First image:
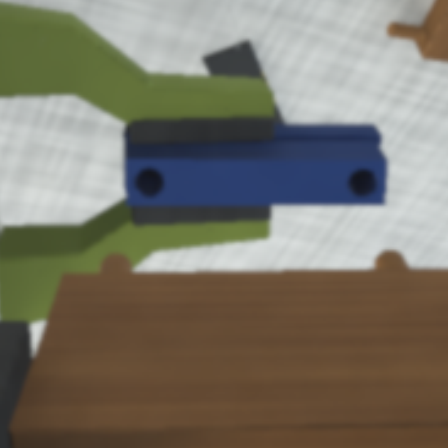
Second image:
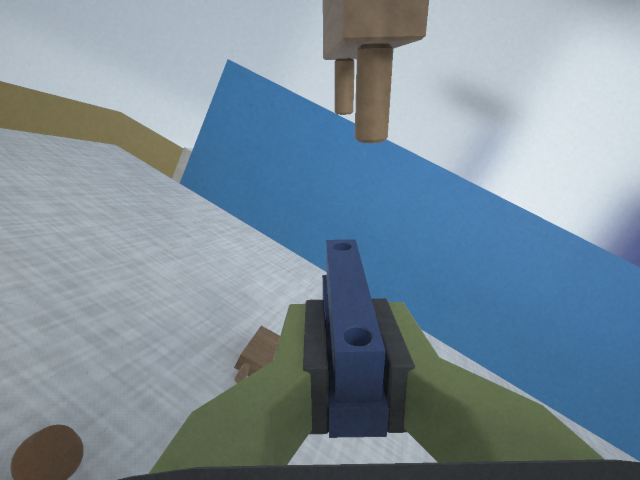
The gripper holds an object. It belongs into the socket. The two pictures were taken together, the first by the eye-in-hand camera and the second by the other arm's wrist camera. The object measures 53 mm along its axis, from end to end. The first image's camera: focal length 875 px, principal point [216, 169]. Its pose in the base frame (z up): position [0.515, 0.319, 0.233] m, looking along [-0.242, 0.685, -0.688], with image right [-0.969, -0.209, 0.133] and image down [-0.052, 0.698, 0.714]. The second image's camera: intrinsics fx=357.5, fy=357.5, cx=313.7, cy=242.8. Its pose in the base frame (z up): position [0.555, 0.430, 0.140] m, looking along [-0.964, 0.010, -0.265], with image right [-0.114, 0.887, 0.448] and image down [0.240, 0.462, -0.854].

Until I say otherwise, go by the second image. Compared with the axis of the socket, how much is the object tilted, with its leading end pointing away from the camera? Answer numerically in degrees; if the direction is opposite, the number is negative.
0

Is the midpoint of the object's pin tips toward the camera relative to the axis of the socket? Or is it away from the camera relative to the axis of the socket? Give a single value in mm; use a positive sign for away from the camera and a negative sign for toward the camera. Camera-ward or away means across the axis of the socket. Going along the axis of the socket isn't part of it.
-3.2

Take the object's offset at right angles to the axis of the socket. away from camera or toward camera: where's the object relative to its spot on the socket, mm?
toward camera, 3.2 mm

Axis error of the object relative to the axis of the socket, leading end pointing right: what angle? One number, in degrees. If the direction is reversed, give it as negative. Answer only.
0

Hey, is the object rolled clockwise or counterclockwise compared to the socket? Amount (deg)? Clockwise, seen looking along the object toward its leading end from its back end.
counterclockwise, 1°

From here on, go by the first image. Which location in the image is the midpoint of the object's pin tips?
[253, 264]

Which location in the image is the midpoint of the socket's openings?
[256, 182]

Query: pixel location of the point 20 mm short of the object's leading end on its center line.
[261, 321]

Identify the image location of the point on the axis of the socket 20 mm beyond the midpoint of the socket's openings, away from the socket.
[263, 217]

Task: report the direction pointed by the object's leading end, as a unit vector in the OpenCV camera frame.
[-0.02, -0.31, 0.95]

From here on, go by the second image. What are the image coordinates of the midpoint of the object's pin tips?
[353, 124]

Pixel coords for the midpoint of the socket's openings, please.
[348, 281]

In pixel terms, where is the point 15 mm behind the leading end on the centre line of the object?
[355, 44]

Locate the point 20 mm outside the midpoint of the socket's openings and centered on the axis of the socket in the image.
[349, 211]

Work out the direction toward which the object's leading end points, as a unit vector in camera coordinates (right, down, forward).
[0.02, 0.91, 0.42]

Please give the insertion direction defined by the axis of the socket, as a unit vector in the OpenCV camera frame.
[0.02, 0.91, 0.42]

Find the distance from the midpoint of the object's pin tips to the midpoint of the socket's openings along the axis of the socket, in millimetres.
41.2 mm

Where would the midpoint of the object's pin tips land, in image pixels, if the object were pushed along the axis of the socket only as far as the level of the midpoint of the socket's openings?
[349, 287]

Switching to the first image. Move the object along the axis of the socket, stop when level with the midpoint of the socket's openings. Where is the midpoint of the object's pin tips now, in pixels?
[240, 183]
